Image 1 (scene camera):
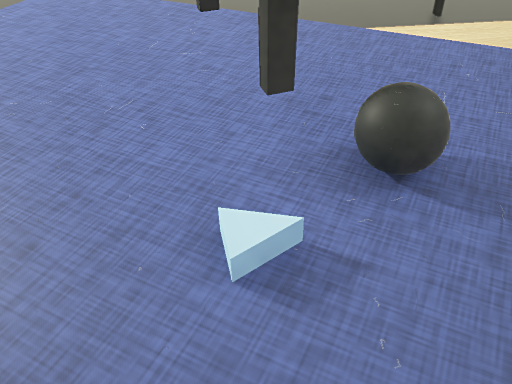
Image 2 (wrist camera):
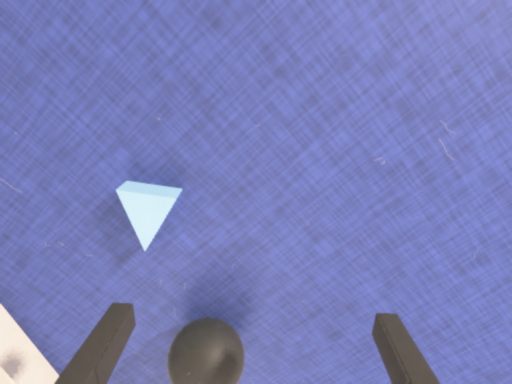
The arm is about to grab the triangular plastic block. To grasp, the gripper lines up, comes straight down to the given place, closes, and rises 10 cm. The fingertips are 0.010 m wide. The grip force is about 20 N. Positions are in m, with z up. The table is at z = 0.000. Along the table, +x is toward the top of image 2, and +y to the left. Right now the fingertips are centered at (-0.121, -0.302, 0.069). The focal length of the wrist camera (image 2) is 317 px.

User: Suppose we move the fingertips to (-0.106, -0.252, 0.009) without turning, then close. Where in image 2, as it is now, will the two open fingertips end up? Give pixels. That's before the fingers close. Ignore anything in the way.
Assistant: (81, 209) and (248, 215)

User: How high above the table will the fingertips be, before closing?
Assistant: 0.009 m

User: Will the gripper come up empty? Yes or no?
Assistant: No

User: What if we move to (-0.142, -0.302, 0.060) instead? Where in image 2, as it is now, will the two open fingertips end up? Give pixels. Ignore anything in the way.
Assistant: (149, 335) and (359, 343)

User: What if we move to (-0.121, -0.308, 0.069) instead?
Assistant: (151, 314) and (390, 323)

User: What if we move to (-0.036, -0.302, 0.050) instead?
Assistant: (119, 73) and (390, 82)

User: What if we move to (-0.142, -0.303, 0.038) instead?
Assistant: (167, 301) and (350, 308)

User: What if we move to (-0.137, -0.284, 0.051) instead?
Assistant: (116, 311) and (316, 319)

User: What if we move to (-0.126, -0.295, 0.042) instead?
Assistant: (144, 280) and (339, 288)

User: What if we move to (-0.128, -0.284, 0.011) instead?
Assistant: (143, 248) and (305, 254)
